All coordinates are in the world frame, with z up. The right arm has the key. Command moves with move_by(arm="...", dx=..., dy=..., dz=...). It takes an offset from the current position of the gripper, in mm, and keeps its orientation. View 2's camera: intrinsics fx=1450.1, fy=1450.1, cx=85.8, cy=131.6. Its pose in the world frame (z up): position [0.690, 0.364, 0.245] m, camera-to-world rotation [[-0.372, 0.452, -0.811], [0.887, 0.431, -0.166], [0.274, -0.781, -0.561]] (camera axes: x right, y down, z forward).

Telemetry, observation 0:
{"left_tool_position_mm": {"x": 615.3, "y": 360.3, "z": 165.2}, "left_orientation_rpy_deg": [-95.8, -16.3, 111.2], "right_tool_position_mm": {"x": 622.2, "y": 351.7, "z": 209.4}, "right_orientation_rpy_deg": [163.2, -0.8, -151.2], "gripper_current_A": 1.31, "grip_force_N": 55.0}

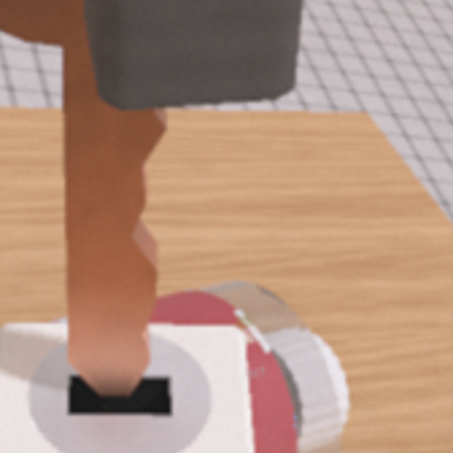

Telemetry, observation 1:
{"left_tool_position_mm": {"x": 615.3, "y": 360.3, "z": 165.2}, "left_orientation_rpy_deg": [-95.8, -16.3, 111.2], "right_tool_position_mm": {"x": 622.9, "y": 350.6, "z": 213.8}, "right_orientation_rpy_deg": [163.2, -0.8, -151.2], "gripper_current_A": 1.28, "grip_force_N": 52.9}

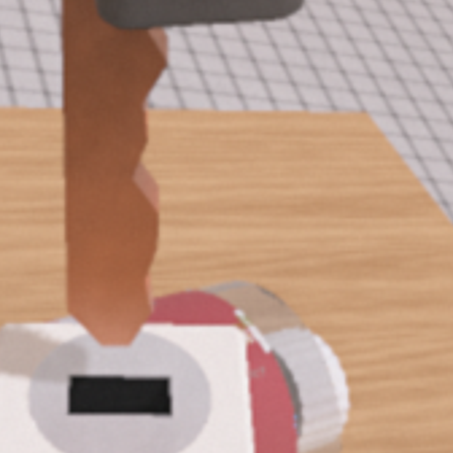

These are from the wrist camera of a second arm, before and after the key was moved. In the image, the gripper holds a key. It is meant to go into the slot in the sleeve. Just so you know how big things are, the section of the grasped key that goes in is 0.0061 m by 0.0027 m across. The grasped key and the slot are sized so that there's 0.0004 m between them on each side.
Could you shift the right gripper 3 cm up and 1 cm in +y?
move_by(arm="right", dx=0.0, dy=10.0, dz=30.0)
